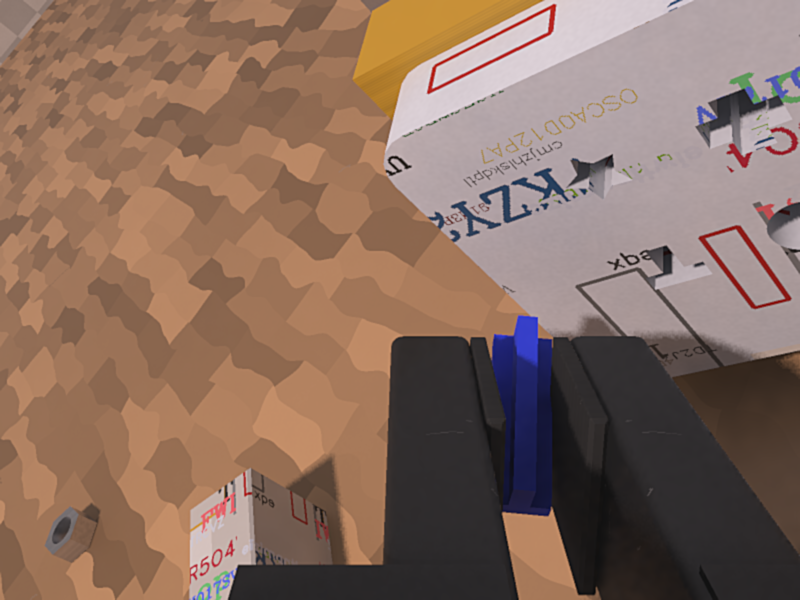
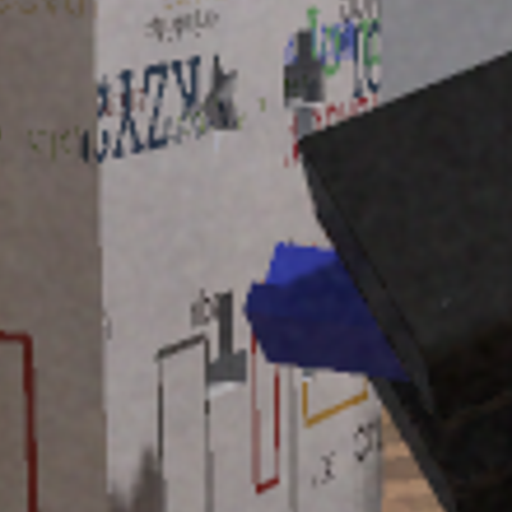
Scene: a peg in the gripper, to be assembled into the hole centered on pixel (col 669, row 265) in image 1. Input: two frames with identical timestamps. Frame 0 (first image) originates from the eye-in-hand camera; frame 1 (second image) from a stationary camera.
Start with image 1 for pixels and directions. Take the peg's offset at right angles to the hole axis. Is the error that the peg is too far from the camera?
Yes

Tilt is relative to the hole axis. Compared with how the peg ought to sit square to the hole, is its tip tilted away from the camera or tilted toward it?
Toward it

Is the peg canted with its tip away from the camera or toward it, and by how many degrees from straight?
Tip toward the camera, 2°

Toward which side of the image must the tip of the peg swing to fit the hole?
Right

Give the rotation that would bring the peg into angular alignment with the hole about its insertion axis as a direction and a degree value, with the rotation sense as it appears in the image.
anticlockwise 40 deg

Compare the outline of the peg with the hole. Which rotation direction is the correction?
Counterclockwise
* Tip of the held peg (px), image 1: (524, 331)
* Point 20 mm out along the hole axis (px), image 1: (669, 391)
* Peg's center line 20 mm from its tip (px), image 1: (521, 466)
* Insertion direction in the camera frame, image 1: [0.16, -0.81, 0.56]
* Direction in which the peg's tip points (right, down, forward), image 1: [0.09, -0.83, 0.55]
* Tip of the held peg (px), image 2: (267, 293)
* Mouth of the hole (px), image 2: (226, 342)
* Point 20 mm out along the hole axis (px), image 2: (456, 361)
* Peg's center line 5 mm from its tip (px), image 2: (330, 302)
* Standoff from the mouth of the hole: 10.7 mm
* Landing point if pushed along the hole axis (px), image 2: (136, 283)
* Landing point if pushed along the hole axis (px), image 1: (531, 269)
